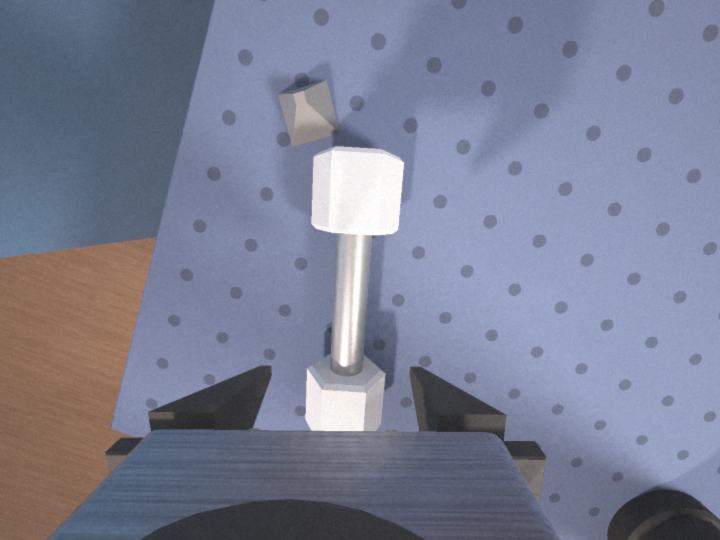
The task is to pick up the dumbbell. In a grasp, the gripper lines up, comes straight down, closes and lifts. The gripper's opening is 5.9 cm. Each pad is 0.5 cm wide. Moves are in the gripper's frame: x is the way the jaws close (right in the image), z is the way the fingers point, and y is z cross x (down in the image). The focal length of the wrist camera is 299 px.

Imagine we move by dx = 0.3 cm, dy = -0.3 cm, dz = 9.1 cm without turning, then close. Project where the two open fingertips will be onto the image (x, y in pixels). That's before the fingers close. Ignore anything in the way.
(313, 299) and (394, 300)

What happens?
It's held firmly, and lifts cleanly.

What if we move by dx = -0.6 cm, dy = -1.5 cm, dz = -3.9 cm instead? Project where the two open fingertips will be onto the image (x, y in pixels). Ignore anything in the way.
(206, 393) and (410, 395)

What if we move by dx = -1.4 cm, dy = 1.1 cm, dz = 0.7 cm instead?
(246, 384) and (375, 384)
